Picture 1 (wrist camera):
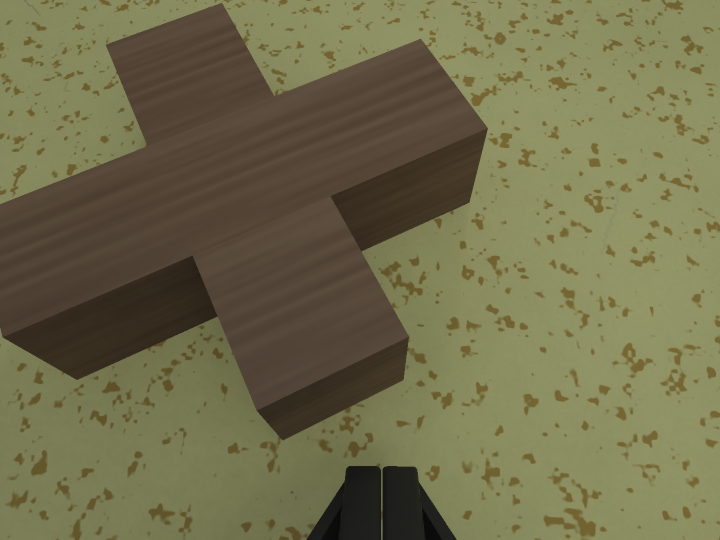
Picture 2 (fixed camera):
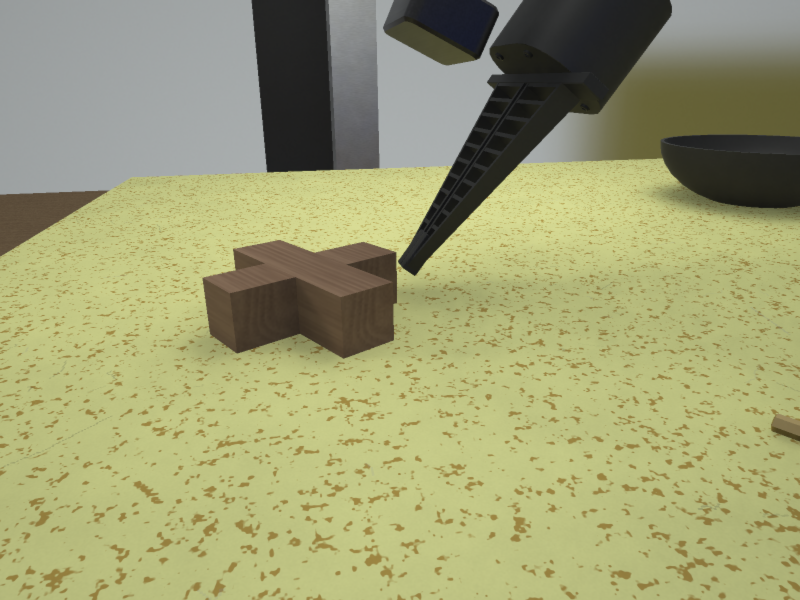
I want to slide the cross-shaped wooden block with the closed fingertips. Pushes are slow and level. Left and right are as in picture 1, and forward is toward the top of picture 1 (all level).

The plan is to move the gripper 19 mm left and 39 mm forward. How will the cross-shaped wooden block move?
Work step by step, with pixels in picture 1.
The push goes from [381, 488] to [284, 285].
In picture 1, it goes mostly up.
The center of mass is at [250, 207]. Projected to the push's height, it's at [252, 213].
The push's line passes through the center of mass.
Pushing up, through the center of mass, slides it with almost no turn.
Answer: It slides along with almost no turn.
